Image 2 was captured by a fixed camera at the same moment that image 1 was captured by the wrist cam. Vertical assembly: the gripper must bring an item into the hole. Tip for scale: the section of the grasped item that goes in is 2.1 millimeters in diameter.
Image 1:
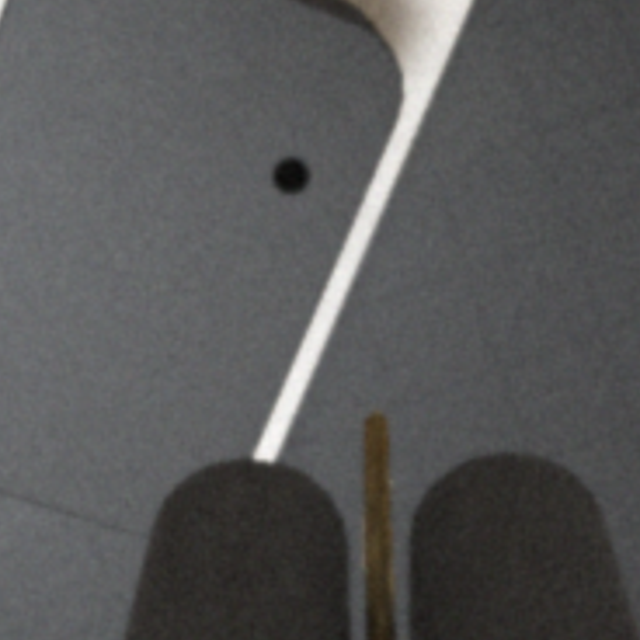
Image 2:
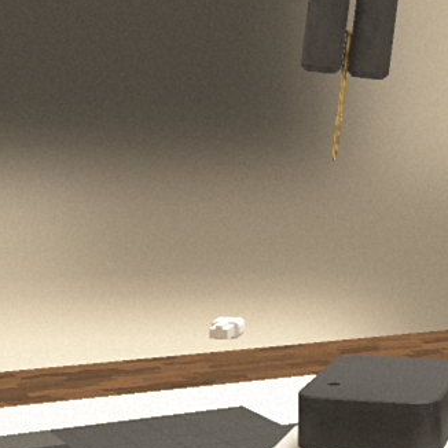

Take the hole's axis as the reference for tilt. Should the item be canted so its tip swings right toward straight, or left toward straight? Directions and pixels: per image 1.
Left

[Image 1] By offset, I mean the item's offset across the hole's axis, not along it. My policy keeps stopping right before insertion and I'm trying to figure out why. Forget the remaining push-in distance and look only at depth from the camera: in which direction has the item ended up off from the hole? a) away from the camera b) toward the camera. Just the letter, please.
b

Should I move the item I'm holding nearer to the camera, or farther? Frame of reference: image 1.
I should move it farther.

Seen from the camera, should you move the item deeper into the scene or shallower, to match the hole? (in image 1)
Deeper

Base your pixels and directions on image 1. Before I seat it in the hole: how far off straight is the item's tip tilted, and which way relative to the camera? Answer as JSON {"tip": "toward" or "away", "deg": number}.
{"tip": "away", "deg": 3}

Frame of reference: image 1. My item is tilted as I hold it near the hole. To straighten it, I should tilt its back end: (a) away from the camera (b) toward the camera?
a

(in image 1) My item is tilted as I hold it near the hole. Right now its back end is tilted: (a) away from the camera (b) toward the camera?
b
